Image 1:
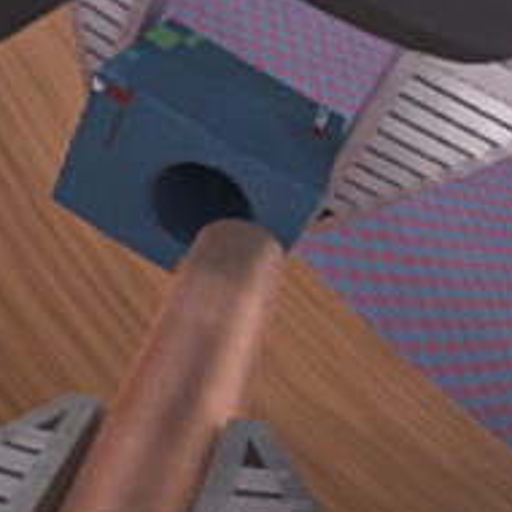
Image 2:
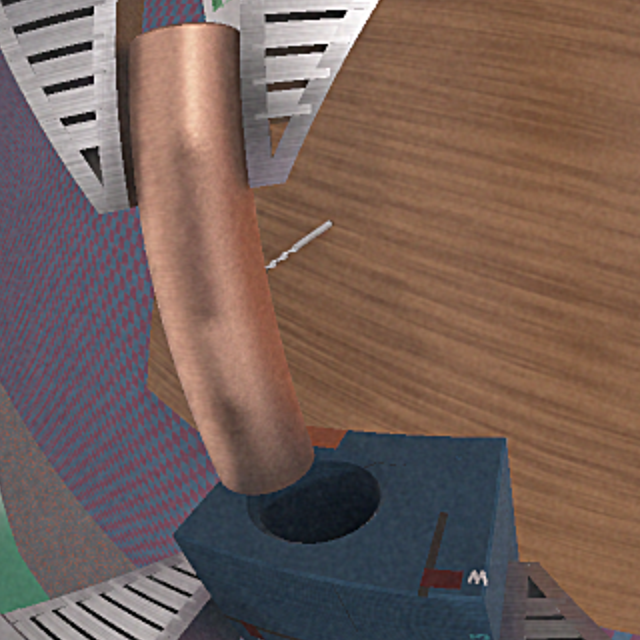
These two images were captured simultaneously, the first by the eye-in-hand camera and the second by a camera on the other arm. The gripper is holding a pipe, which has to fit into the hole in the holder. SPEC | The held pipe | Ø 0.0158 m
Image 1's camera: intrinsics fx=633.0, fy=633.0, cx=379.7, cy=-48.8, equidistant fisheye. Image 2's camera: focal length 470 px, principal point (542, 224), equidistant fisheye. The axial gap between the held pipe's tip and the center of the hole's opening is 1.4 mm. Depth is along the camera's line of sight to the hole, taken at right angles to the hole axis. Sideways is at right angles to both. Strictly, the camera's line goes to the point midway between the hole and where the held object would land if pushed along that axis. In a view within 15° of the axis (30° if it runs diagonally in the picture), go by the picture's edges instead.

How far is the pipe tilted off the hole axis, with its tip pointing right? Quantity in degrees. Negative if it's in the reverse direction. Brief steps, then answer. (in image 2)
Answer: Tip at (265, 461)
50 mm back along its center line: (187, 110)
If it were straight, that would be at (198, 108)
The difference has a component of 11.1 px left
At about 7.36 px/mm, that's 11.1 / 7.36 = 1.5 mm
Its rear end leans asin(1.5 / 50) = 2° that way, so its tip points right
=> 2

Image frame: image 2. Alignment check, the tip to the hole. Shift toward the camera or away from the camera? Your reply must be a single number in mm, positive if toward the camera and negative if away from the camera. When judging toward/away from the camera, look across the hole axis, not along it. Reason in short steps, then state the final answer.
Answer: Image 2: tip at (265, 461), hole at (315, 491)
Image 1: tip at (239, 257), hole at (197, 212)
Let g be the gap along the axis, d the offset away from image 2's camera, and s the offset to the right in image 2
s ≈ -5.6 mm
In image 2 it looks 6.2 mm out along the axis: 0.79 g + 0.61 d + 0.03 s = 6.2
In image 1 it looks 9.9 mm across the axis (right is positive): 0.66 d - 0.75 s = 9.9
Solving: g = 1.4 mm, d = 8.6 mm
=> 8.6
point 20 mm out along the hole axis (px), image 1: (155, 283)
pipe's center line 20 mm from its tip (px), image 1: (209, 335)
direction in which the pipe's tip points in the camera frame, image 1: [0.03, -0.15, 0.99]
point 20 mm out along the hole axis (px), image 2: (277, 364)
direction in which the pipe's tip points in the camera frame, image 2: [0.07, 0.98, 0.18]
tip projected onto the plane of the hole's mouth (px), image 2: (268, 468)
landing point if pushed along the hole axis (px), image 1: (241, 253)
